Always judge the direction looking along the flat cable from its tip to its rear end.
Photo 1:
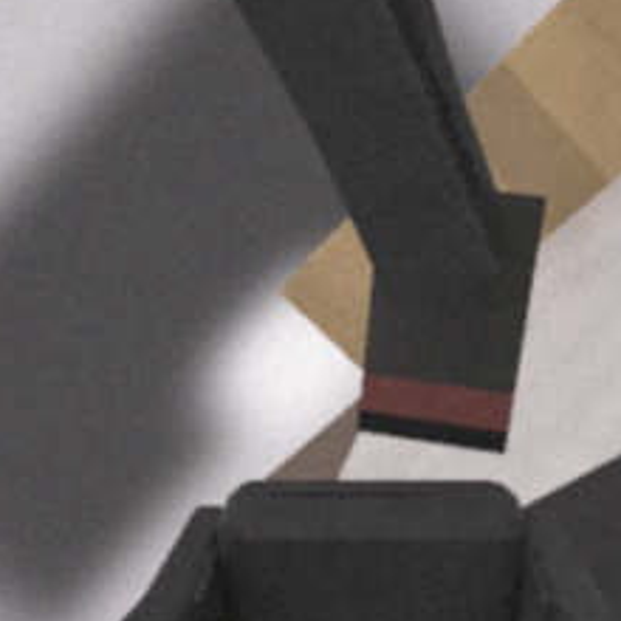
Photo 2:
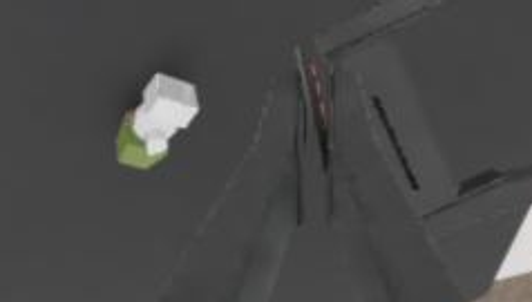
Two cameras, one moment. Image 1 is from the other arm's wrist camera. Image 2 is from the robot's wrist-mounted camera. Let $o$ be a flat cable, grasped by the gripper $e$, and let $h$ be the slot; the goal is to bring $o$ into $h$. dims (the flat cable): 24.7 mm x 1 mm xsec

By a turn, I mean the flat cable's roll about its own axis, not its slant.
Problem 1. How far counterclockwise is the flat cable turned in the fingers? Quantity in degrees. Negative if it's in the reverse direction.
-14
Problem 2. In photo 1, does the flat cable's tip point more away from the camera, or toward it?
away
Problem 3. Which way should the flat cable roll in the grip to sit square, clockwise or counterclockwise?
counterclockwise
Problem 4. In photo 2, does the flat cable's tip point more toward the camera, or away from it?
away
